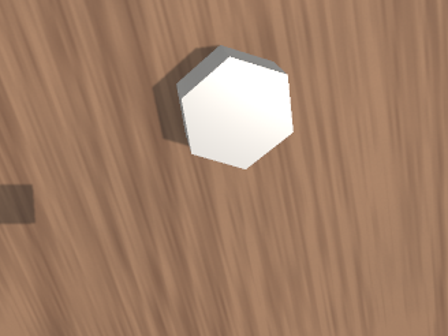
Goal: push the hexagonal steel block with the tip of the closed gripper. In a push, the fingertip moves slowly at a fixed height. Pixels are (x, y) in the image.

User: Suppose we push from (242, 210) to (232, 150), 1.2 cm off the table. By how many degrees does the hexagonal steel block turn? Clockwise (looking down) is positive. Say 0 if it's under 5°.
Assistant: 0
